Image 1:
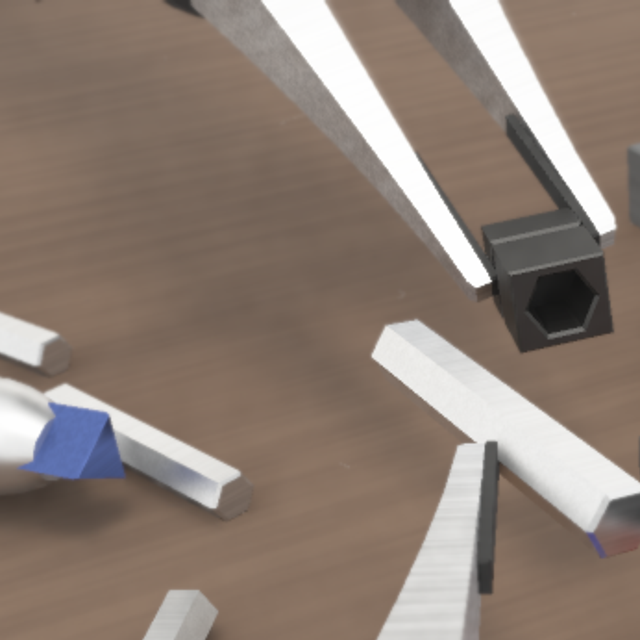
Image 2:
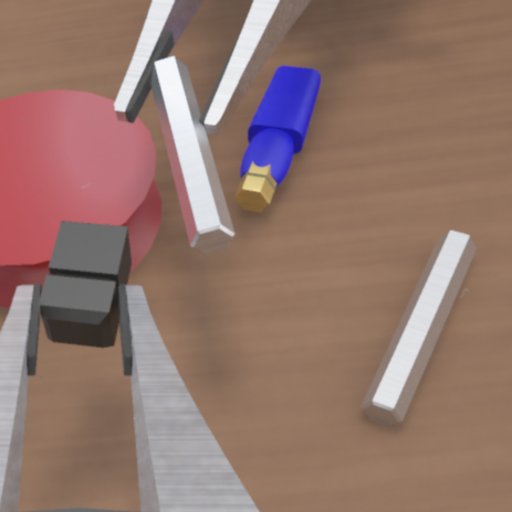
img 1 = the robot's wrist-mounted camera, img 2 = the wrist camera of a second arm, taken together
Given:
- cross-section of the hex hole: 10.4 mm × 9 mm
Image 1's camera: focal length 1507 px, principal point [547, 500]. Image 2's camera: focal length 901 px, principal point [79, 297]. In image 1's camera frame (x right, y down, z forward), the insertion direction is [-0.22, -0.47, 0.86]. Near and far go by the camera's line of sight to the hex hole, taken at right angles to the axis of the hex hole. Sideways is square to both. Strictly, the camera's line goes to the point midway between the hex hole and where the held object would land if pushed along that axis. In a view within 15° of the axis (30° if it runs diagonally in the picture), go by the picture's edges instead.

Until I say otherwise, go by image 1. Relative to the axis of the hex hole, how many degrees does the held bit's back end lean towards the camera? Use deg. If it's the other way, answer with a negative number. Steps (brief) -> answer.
Tip at [400, 349]
50 mm back along its center line: [585, 493]
If it were straight, that would be at [457, 514]
The difference has a component of 48.2 px farther from the camera
At about 7.37 px/mm, that's 48.2 / 7.37 = 6.5 mm
Its back end leans asin(6.5 / 50) = 7° that way, so its tip points closer to the camera
Answer: -7
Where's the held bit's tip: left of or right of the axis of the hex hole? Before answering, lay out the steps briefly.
Tip at [400, 349], hex hole at [562, 304]
Gap along the axis ≈ 2.8 mm
Pushed straight in, it lands at [397, 341]
Its miss has a component of 164.3 px left
Scale that way ≈ 6.84 px/mm
Offset = 164.3 / 6.84 = 24.0 mm
Answer: left
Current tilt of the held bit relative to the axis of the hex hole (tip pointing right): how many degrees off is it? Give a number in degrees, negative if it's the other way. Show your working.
Tip at [400, 349]
50 mm back along its center line: [585, 493]
If it were straight, that would be at [457, 514]
The difference has a component of 122.6 px right
At about 8.54 px/mm, that's 122.6 / 8.54 = 14.4 mm
Its back end leans asin(14.4 / 50) = 17° that way, so its tip points left
Answer: -17
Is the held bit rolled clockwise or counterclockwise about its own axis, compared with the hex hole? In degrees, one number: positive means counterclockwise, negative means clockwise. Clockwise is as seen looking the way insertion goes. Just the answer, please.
-10
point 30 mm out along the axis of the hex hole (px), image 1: [613, 385]
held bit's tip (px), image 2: [213, 241]
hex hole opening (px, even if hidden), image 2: [97, 240]
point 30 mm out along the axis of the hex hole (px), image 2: [121, 140]
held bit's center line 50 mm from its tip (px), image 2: [173, 92]
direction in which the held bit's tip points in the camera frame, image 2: [0.11, 0.78, -0.61]
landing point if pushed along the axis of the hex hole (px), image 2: [211, 252]
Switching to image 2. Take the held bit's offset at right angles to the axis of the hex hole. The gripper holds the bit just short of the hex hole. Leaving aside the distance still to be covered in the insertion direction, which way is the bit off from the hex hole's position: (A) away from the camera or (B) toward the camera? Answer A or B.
B
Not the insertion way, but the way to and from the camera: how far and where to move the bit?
3.8 mm farther from the camera
